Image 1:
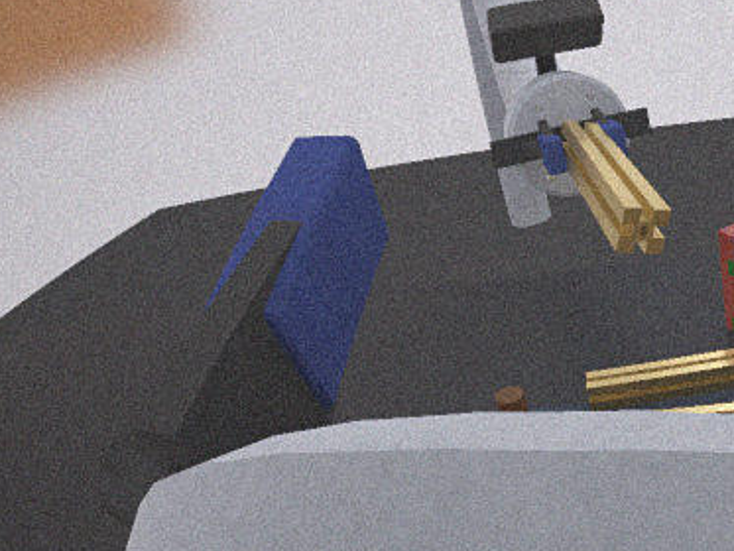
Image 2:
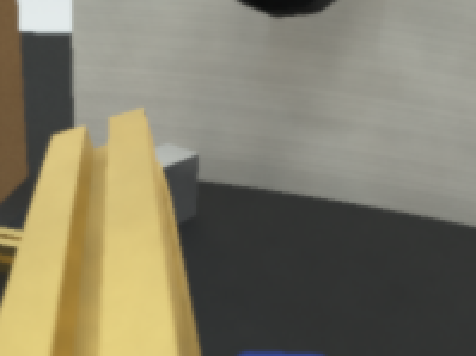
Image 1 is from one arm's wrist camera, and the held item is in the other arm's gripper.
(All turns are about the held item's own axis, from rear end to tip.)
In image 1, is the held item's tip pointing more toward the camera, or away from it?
toward
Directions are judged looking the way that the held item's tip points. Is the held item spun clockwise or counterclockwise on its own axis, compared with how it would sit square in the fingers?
counterclockwise
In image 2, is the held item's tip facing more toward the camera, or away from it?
away
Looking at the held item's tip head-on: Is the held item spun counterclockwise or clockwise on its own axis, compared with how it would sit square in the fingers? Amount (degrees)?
19° clockwise
